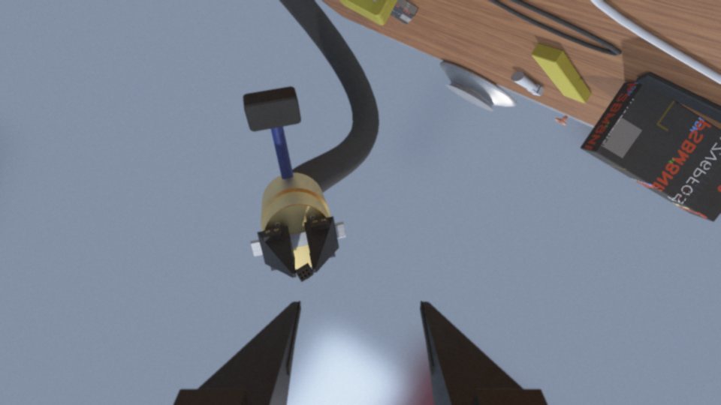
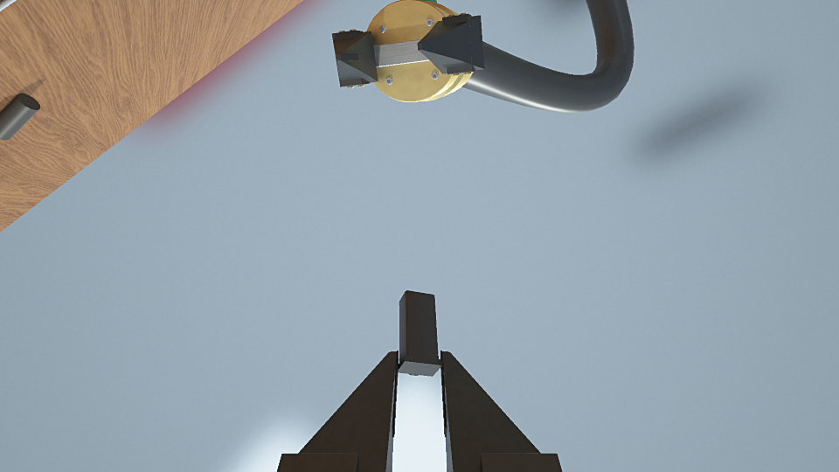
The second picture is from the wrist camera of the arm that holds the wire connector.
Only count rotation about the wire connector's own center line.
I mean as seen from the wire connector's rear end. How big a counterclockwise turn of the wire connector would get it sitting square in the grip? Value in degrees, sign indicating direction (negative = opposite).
+19
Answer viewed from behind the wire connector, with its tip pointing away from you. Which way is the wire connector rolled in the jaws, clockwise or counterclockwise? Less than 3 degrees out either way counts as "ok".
Clockwise
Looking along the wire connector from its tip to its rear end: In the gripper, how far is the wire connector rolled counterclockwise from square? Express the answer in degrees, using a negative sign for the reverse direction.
+19
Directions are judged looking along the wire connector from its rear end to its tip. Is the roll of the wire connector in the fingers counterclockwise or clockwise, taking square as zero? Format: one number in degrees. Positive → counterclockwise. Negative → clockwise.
-19
